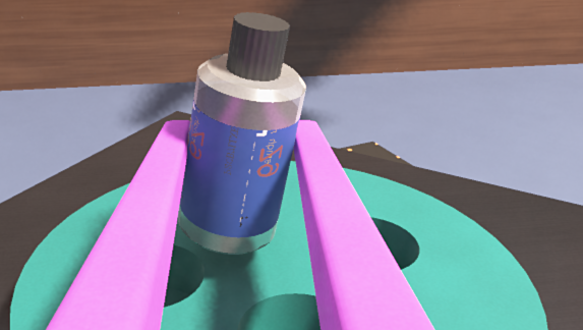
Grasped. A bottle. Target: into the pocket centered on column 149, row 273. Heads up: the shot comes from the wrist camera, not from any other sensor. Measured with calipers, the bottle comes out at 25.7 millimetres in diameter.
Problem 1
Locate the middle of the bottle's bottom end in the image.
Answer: (225, 227)

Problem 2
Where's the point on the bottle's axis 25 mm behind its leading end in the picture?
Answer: (240, 144)

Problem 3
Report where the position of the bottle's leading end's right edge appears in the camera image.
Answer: (266, 230)

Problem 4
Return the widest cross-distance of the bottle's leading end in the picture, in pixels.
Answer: 83

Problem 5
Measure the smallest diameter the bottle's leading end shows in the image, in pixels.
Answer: 49

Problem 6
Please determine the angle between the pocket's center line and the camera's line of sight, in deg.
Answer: 54.9

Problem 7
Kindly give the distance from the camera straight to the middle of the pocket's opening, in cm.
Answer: 17.0 cm

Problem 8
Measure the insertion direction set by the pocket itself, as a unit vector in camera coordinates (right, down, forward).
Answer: [-0.01, 0.94, 0.34]

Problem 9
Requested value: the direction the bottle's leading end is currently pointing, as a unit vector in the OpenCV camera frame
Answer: [-0.15, 0.90, 0.40]

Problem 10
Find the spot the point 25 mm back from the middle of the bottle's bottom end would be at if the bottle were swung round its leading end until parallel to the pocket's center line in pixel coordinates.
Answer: (225, 140)

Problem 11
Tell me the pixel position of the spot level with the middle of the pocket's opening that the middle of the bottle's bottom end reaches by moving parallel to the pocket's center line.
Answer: (225, 256)

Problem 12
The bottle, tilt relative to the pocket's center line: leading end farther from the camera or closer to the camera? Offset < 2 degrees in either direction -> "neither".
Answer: Farther

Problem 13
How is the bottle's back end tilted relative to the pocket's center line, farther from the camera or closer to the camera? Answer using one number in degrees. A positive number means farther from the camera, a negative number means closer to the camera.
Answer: -4.8

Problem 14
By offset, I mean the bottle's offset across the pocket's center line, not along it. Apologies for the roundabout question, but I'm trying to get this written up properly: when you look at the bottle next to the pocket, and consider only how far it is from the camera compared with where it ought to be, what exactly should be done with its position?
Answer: Move it closer to the camera

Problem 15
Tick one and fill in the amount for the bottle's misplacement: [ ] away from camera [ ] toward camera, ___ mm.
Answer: Away from camera, 6 mm

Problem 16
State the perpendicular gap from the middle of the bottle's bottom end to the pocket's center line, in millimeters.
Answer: 21
